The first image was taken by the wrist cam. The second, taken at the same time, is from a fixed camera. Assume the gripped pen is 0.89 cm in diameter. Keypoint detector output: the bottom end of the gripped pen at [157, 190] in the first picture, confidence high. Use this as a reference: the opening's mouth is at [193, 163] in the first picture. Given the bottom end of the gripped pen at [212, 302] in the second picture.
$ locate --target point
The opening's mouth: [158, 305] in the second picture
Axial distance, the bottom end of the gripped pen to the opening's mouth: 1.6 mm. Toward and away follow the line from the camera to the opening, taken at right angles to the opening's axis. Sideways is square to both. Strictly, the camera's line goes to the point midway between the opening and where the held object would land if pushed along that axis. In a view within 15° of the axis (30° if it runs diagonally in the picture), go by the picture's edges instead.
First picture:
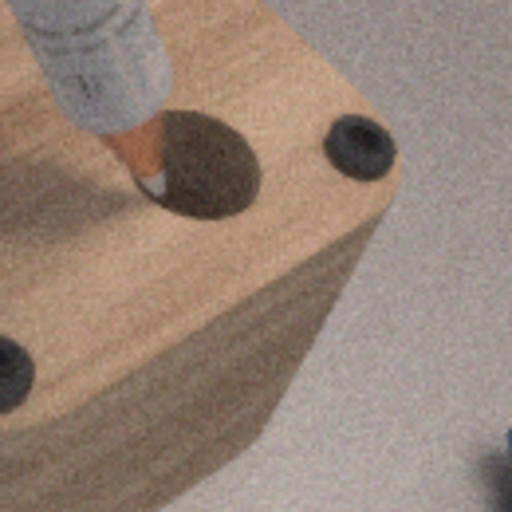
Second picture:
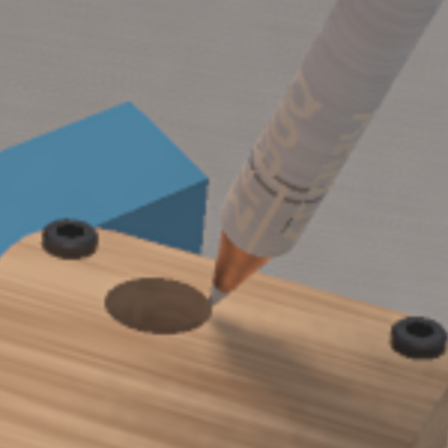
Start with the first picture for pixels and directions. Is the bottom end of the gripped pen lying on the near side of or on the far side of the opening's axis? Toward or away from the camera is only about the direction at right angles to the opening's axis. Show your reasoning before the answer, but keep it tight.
The first picture: bottom at [157, 190], opening at [193, 163]
The second picture: bottom at [212, 302], opening at [158, 305]
Let g be the gap along the axis, d the offset away from the first picture's camera, and s the offset to the right in the first picture
s ≈ -2.0 mm
In the first picture it looks -3.1 mm out along the axis: 0.66 g + 0.75 d + 0.01 s = -3.1
In the second picture it looks 0.9 mm out along the axis: 0.86 g - 0.1 d + 0.51 s = 0.9
Solving: g = 1.6 mm, d = -5.5 mm
Answer: Near side

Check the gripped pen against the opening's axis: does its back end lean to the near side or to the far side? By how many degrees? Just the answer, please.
Near side, 12°

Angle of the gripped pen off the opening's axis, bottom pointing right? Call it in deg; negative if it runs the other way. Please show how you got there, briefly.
Bottom at [157, 190]
20 mm back along its center line: [94, 39]
If it were straight, that would be at [216, 24]
The difference has a component of 109.3 px left
At about 14.12 px/mm, that's 109.3 / 14.12 = 7.7 mm
Its back end leans asin(7.7 / 20) = 23° that way, so its bottom points right
Answer: 23
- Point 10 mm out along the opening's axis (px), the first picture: [222, 86]
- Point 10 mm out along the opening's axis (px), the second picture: [165, 226]
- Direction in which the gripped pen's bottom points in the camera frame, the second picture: [-0.35, 0.60, 0.71]
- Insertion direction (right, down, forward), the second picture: [-0.10, 0.88, 0.47]
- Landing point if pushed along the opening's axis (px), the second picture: [211, 314]
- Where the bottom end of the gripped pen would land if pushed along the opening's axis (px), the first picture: [153, 202]

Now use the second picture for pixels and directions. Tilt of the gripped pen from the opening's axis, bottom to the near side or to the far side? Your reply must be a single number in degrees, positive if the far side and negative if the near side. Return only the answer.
21

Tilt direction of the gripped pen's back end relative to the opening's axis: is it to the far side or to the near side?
Near side
